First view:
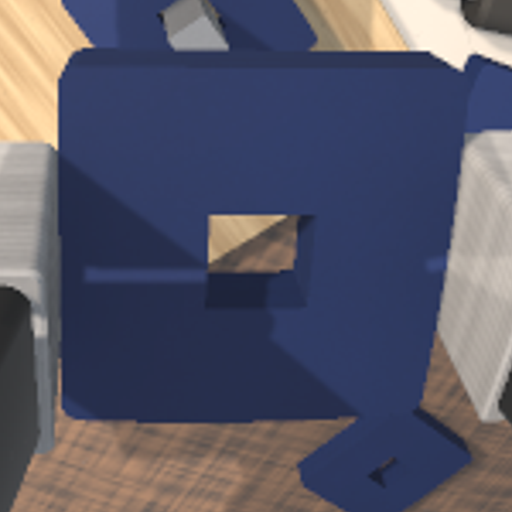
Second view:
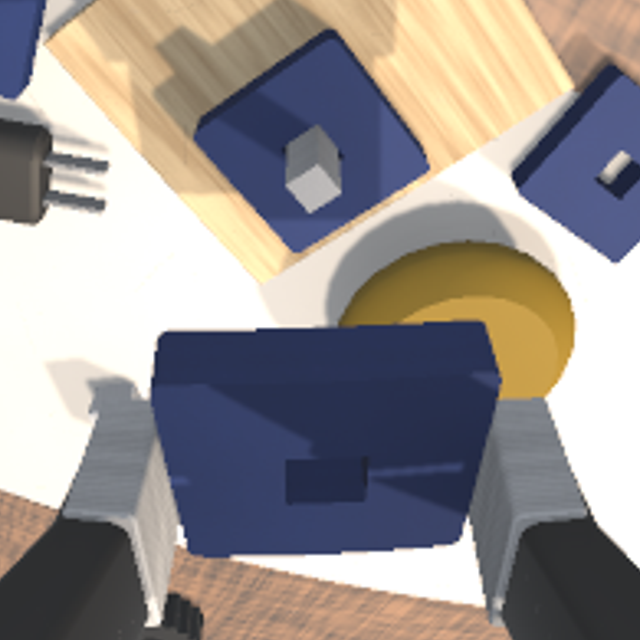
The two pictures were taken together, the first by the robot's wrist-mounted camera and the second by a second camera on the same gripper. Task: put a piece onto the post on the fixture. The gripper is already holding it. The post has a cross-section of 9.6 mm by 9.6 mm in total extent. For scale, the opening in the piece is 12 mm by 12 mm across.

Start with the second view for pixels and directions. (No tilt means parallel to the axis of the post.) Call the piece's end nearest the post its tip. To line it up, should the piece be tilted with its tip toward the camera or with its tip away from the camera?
Tilt it 6° with its tip away from the camera.
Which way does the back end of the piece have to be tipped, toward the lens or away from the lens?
Toward the lens
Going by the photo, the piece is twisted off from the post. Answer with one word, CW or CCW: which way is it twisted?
CW
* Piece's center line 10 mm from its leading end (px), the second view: (326,480)
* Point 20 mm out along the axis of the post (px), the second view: (315,233)
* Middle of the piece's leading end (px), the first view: (250,228)
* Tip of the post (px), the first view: (198,44)
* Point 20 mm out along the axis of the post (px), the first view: (208,74)
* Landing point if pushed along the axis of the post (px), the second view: (314,187)
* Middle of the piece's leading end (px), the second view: (322,428)
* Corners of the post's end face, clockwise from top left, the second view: (285,185), (318,164), (342,192), (309,213)
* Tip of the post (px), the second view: (313,189)
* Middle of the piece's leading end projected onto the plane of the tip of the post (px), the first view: (197,46)
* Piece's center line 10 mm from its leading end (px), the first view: (259,262)
